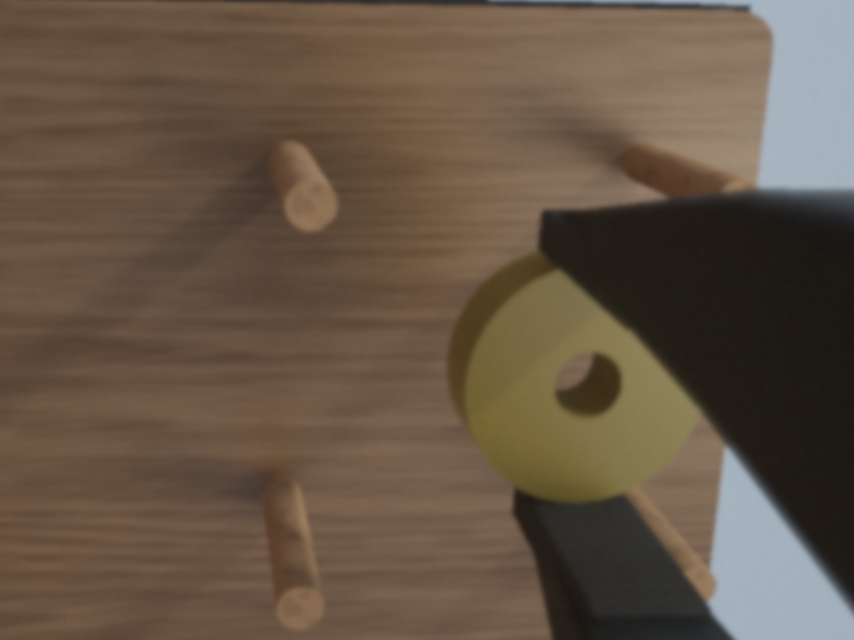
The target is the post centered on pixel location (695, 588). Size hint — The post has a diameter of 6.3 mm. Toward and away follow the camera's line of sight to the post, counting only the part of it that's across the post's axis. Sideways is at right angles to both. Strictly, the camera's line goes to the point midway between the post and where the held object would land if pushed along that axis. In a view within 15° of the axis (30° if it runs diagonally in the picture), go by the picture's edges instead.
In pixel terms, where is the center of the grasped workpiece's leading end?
(560, 358)
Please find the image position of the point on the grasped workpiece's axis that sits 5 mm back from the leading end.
(579, 376)
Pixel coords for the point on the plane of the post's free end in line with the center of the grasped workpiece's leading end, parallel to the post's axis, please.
(548, 346)
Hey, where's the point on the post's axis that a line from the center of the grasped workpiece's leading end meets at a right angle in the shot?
(710, 607)
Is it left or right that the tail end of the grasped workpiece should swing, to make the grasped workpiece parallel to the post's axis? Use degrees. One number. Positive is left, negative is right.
+1
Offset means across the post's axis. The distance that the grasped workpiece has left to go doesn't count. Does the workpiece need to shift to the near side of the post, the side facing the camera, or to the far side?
far
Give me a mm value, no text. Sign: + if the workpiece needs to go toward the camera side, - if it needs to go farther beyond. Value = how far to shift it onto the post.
-42.5
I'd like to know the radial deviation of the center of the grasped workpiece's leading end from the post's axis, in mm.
42.9 mm
